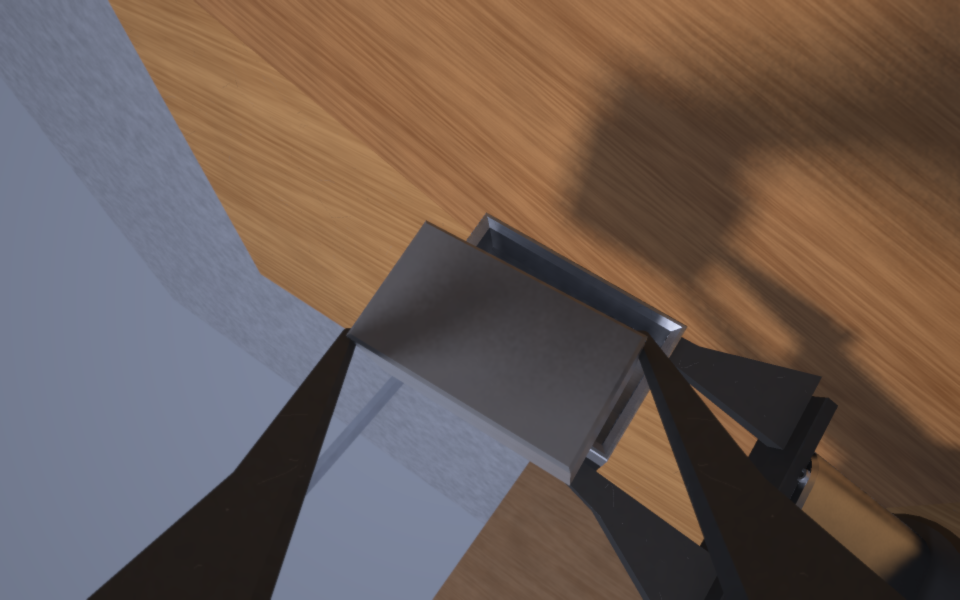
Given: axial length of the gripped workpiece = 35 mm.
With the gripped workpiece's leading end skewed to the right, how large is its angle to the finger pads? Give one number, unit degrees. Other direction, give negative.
7
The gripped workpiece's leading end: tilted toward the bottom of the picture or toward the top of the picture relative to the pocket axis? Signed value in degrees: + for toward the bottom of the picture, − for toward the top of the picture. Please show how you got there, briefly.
Leading end at [505, 372]
30 mm back along its center line: [493, 341]
If it were straight, that would be at [498, 344]
The difference has a component of 3.2 px toward the top of the picture
At about 4.36 px/mm, that's 3.2 / 4.36 = 0.7 mm
Its rear end leans asin(0.7 / 30) = 1° that way, so its leading end points toward the bottom of the picture
So: 1
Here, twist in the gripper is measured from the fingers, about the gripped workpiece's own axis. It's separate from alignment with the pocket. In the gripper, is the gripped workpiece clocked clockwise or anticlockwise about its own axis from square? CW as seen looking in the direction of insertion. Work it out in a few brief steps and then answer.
Across its leading end, its midline runs from [474, 423] to [535, 324]
Square in the fingers, that would run from [505, 431] to [505, 317]
So it's rolled about 31° clockwise
So: Clockwise
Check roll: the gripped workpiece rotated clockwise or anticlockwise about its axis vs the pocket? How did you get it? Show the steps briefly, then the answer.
Across its leading end, its midline runs from [474, 423] to [535, 324]
Matched to the pocket, that would run from [473, 422] to [537, 325]
So it's rolled about 2° anticlockwise
So: Anticlockwise
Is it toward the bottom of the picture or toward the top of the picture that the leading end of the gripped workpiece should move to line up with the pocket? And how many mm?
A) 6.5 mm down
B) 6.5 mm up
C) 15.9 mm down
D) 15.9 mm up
D
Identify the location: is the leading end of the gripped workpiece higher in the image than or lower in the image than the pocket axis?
Lower
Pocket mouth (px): [542, 327]
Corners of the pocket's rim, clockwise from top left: [489, 224], [672, 329], [602, 444], [417, 325]
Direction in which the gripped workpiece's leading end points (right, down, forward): [0.12, 0.34, 0.93]
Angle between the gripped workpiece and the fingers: 48 deg
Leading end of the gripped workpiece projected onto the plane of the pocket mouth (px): [507, 382]
